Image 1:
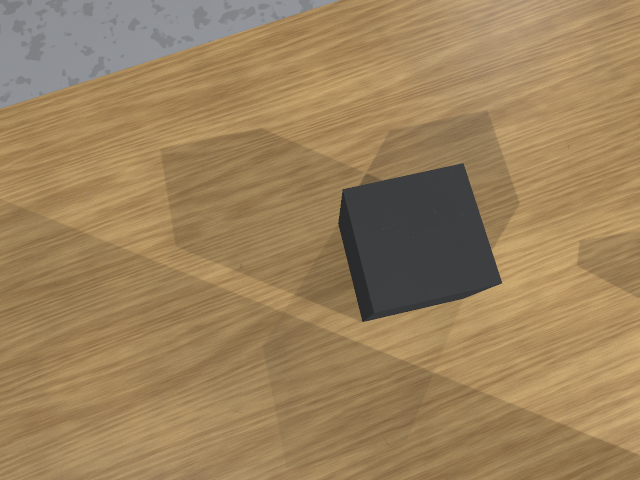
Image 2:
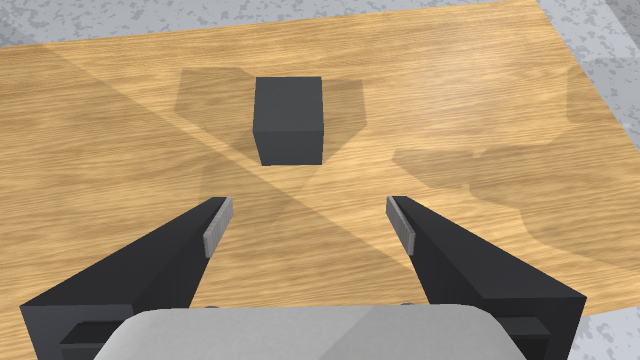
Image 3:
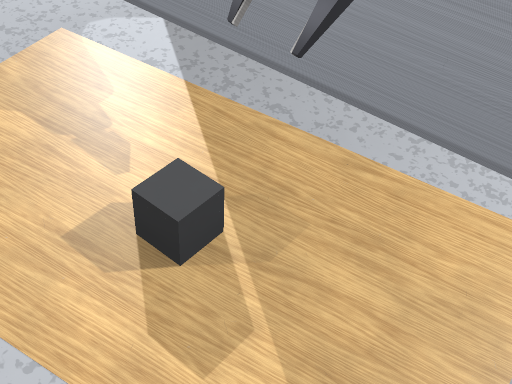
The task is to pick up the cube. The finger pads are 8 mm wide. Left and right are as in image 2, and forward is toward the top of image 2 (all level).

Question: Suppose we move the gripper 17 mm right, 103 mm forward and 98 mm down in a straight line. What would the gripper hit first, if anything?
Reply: The cube
